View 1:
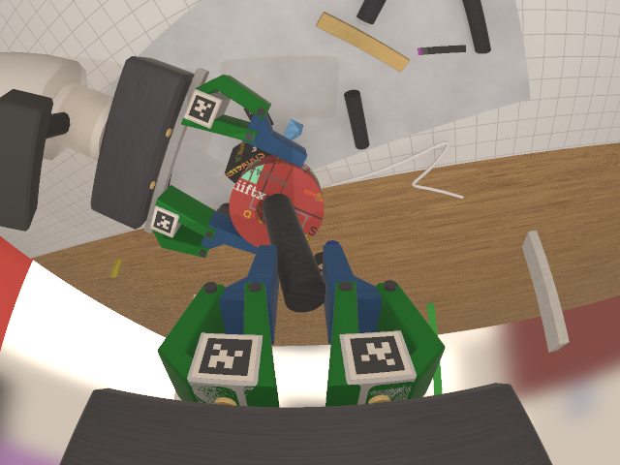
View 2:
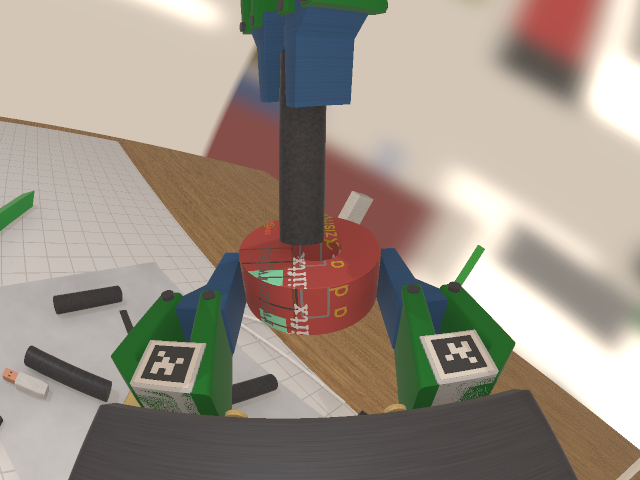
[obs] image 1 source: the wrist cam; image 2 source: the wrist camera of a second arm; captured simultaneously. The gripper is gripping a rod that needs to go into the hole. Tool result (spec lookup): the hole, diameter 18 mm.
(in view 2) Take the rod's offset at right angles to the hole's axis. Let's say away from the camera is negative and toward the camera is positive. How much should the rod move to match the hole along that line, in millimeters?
+1.7 mm
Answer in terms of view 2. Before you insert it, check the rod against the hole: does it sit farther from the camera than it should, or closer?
Farther
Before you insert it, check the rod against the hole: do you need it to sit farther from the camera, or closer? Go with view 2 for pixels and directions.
Closer
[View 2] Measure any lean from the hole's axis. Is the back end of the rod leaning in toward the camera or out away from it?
away
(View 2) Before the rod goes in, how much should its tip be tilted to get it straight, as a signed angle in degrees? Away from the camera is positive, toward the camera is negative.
+15°
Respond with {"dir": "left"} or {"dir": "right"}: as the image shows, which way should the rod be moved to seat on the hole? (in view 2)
{"dir": "right"}
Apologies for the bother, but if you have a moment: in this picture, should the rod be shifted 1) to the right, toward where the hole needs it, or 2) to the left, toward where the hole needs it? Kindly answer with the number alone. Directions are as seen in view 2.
1
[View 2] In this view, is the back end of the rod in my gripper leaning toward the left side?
No
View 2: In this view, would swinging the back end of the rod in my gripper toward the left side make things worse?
No
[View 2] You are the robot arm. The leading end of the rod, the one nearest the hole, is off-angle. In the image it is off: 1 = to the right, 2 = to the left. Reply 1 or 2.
2
